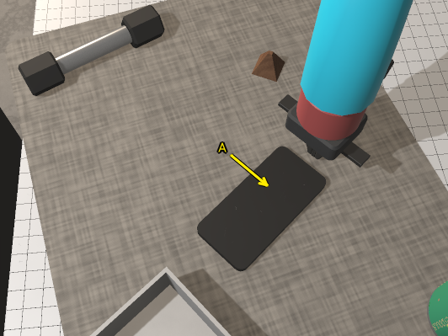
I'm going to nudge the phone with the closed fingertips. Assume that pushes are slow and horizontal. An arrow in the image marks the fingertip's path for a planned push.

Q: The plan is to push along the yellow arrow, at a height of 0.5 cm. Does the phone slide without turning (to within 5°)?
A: No.
